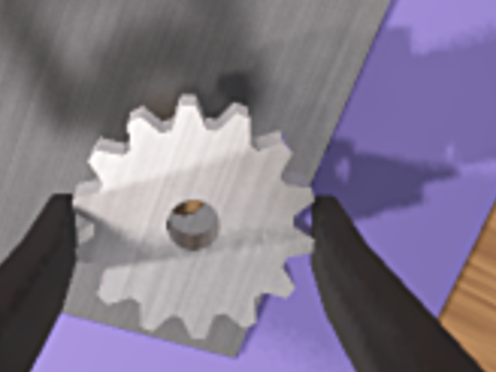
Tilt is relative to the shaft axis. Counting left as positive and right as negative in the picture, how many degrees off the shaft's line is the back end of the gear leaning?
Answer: 5°
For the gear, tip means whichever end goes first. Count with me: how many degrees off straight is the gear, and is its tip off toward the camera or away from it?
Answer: 8 degrees, away from the camera.
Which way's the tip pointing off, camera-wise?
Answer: Away from the camera.
